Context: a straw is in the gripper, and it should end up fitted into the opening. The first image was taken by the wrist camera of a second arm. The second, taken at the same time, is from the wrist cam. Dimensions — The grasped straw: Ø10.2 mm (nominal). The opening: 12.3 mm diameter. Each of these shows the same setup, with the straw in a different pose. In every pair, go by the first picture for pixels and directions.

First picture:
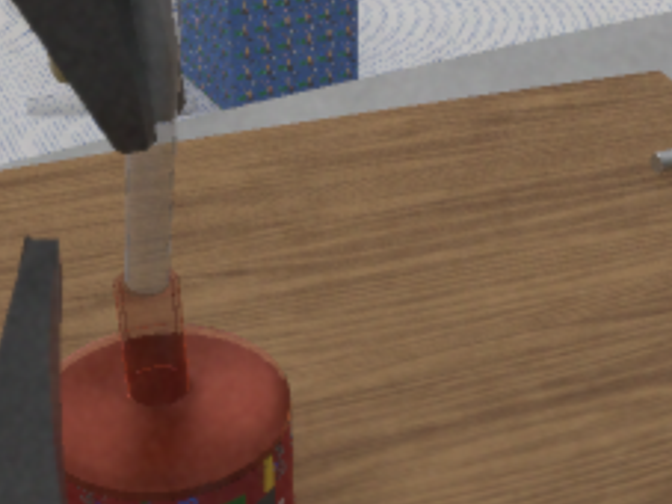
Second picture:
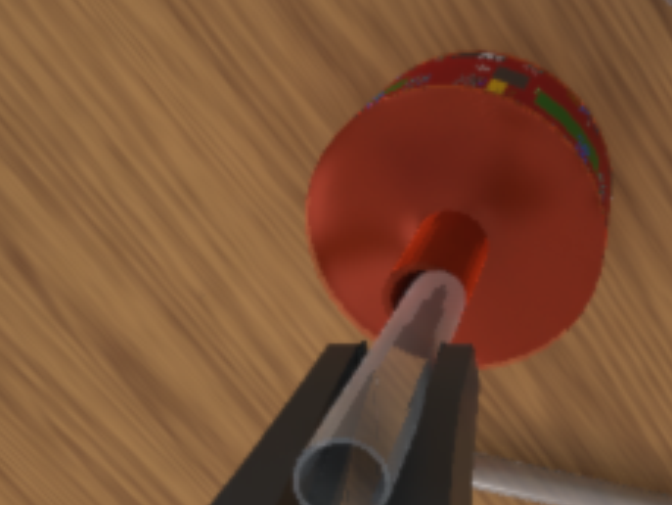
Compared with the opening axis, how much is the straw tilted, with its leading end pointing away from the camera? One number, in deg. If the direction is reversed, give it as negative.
8

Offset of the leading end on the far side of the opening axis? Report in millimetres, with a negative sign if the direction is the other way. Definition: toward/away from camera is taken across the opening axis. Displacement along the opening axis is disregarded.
-4

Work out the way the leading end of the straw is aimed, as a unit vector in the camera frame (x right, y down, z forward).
[-0.05, 0.80, 0.60]

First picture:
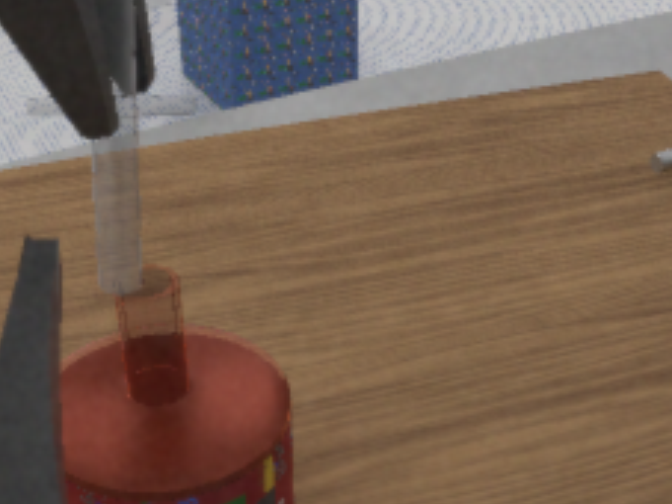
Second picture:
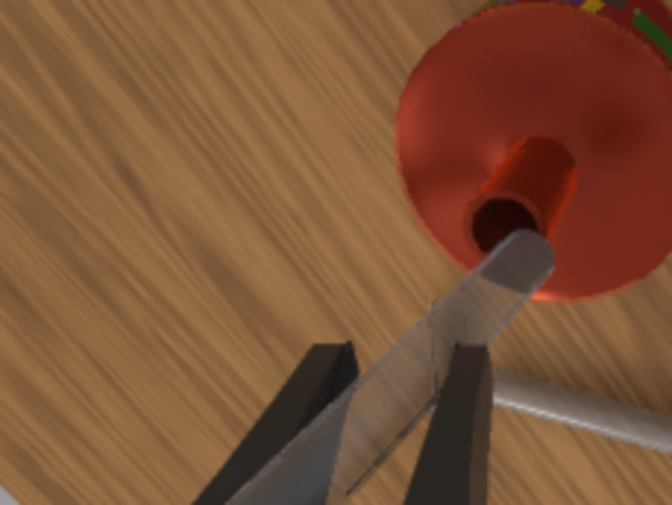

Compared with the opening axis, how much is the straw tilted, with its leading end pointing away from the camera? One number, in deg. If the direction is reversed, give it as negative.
-8

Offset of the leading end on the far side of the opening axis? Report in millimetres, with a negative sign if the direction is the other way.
-2

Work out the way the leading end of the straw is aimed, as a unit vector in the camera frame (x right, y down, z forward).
[0.01, 0.93, 0.37]

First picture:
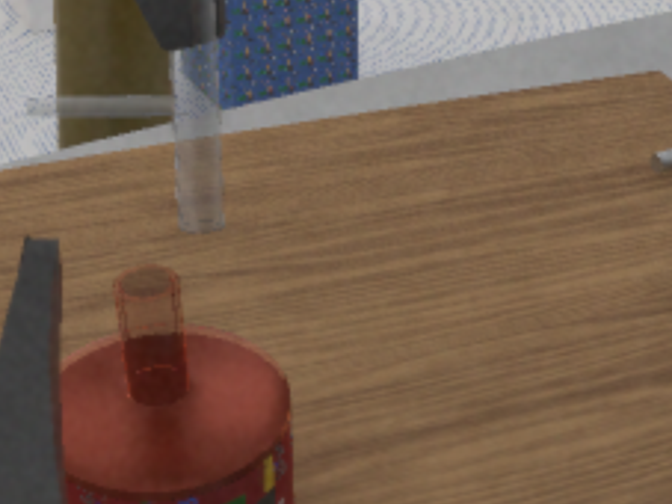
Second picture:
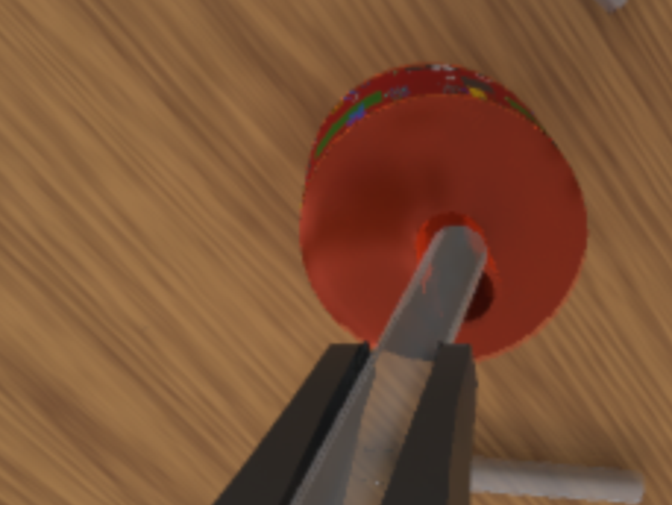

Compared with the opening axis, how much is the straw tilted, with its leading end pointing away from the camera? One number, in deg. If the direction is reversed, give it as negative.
-17

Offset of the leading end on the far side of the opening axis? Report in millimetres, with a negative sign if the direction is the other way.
-5

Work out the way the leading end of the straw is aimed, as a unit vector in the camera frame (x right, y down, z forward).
[0.05, 0.97, 0.23]
